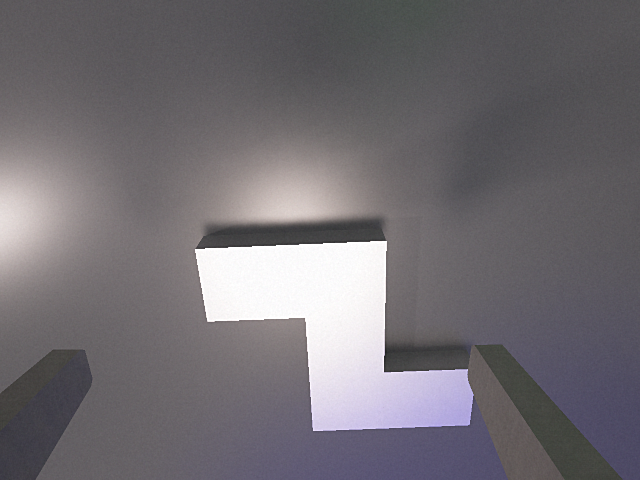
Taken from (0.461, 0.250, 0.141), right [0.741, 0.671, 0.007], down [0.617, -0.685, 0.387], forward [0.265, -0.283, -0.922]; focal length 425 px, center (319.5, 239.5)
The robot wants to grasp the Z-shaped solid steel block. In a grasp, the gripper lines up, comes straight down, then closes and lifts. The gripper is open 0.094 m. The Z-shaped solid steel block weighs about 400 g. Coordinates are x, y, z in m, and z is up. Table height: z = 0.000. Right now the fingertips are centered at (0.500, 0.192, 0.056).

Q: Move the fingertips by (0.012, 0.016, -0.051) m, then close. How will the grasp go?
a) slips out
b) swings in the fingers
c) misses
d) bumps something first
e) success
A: d

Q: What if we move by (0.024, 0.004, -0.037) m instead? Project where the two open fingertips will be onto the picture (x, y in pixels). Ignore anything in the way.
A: (212, 324) and (487, 321)
